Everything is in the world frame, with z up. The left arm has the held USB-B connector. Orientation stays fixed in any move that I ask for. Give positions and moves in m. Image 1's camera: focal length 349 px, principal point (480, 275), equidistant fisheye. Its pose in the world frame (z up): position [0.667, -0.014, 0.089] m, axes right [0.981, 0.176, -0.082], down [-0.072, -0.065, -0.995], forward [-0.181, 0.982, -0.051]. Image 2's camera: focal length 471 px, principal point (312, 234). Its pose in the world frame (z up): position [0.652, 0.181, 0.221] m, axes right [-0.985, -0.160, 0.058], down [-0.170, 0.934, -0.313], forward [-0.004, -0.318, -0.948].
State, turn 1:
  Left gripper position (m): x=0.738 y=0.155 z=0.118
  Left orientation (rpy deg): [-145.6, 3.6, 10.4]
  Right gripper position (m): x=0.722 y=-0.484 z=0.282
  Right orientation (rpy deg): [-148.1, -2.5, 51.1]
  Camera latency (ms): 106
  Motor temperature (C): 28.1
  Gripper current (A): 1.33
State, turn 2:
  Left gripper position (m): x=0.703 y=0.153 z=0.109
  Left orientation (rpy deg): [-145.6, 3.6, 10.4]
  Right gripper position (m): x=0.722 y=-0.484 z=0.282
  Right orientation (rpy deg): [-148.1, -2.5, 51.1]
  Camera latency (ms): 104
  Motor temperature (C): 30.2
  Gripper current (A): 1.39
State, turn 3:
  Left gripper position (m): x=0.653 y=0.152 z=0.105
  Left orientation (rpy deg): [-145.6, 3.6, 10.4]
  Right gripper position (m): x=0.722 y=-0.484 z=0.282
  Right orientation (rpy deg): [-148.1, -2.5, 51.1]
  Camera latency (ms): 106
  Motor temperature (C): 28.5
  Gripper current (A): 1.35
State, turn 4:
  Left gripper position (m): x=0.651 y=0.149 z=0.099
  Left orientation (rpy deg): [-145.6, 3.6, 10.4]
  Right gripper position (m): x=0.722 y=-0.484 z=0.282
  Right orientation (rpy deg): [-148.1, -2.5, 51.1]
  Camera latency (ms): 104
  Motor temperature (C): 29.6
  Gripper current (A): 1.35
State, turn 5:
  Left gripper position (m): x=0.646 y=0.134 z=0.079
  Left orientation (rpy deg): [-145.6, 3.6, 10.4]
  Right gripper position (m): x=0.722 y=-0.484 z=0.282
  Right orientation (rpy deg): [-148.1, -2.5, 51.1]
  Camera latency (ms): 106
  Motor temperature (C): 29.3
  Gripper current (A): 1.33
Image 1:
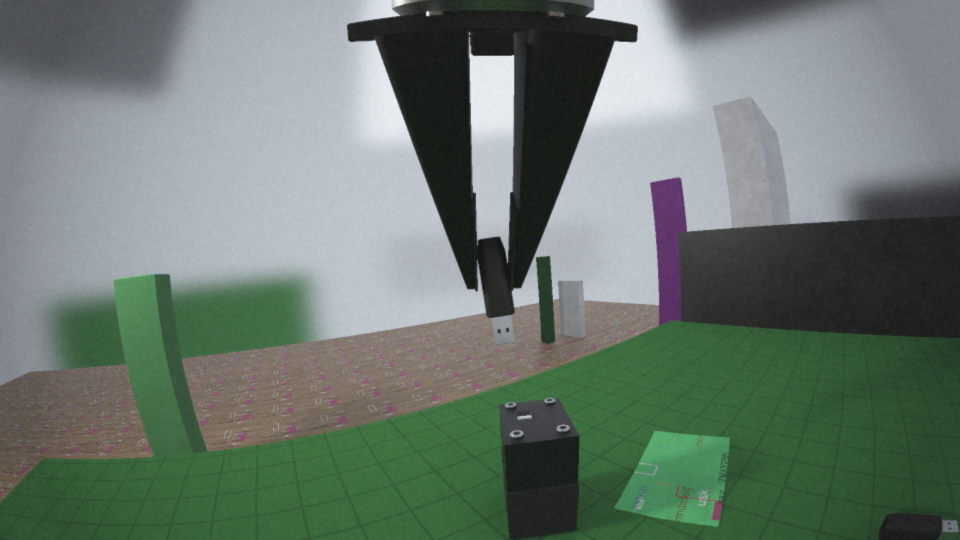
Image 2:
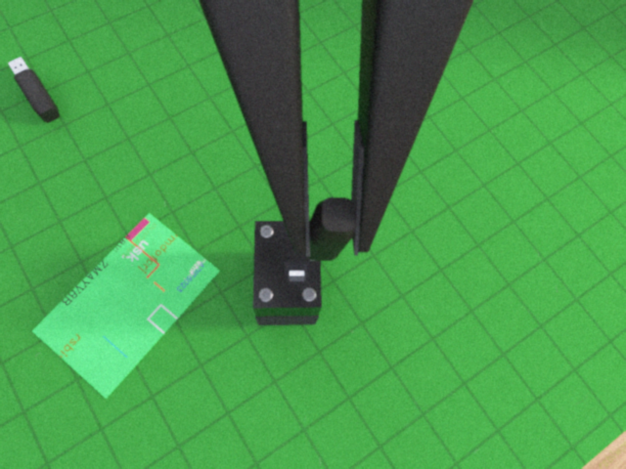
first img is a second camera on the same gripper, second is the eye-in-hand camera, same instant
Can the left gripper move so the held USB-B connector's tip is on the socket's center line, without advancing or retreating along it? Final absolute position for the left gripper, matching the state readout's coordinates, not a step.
x=0.653 y=0.135 z=0.079
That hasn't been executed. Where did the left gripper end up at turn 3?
x=0.653 y=0.152 z=0.105
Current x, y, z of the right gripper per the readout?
x=0.722 y=-0.484 z=0.282
